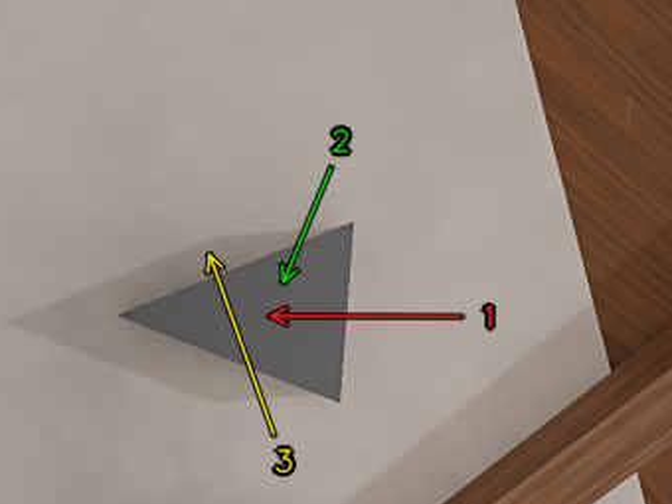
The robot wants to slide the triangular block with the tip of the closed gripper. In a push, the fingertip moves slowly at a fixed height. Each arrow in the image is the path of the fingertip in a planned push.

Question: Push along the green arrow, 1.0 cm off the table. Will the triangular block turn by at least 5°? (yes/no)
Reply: yes
